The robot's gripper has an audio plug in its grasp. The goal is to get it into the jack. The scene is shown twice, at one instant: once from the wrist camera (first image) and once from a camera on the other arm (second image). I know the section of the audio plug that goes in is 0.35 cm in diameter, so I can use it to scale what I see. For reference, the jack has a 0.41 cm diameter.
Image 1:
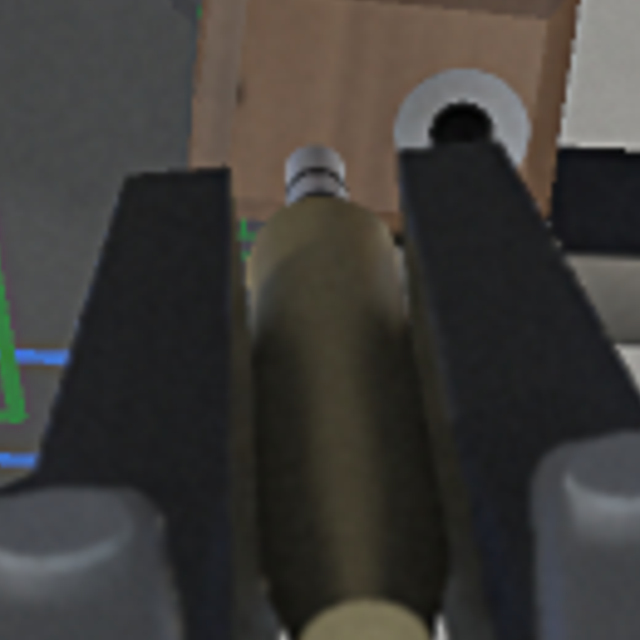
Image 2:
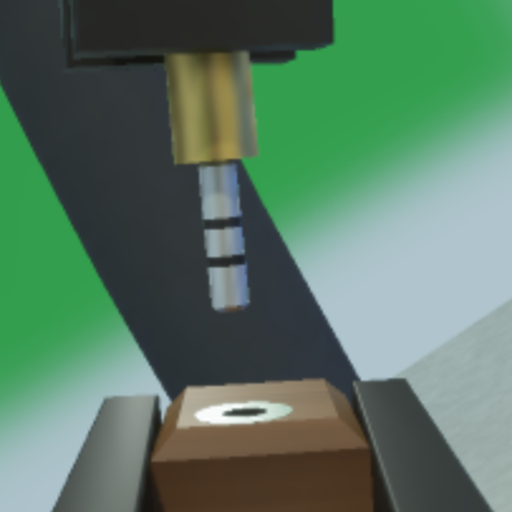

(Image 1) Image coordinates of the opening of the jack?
(461, 133)
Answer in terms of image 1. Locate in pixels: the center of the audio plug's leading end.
(313, 169)
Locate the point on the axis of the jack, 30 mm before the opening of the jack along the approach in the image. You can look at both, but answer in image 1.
(517, 318)
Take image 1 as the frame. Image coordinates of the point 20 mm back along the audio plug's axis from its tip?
(328, 311)
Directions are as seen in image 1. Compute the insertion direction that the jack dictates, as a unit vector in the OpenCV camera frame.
[-0.09, -0.19, 0.98]
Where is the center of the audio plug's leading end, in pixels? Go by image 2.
(231, 309)
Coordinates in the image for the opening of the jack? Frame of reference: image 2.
(244, 413)
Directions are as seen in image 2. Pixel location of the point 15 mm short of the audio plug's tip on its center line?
(215, 149)
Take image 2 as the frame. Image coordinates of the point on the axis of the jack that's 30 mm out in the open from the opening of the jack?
(223, 64)
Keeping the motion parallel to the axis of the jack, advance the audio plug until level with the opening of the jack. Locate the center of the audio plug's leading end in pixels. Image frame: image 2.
(236, 393)
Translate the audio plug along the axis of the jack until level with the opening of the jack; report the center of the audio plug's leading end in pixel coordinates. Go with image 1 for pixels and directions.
(309, 127)
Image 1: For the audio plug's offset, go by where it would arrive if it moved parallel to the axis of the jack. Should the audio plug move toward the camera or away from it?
away
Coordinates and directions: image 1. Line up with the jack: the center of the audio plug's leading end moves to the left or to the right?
right
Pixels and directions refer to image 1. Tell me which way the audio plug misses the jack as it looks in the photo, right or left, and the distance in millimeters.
Left, 9.2 millimeters
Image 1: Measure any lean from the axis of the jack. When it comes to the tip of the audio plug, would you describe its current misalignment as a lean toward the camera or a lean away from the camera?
Toward
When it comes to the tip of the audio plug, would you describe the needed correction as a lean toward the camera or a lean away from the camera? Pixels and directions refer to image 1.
Away
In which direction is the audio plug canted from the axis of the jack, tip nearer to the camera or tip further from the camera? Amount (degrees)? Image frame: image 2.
0.5 deg further
